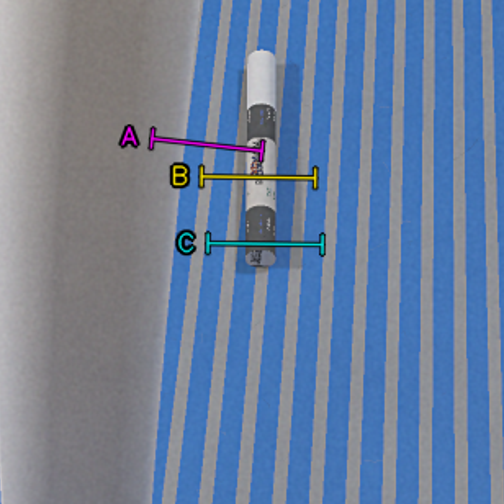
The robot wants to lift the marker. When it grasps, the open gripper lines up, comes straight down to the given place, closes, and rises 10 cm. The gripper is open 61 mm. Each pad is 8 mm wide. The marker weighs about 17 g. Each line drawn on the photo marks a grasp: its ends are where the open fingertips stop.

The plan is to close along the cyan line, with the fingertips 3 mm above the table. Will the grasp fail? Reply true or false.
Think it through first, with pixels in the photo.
Open fingertips: (207, 243) and (322, 244)
Way in: clear.
The fingers overlap it by 13 mm from their tips.
Width at the pads: 15 mm
Once gripped, the pads press on it head-on.
Weight: about 17 g
Center of mass: (261, 153), 57 mm horizontally from the middle of where it's gripped
The pads can hold that.
Answer: false
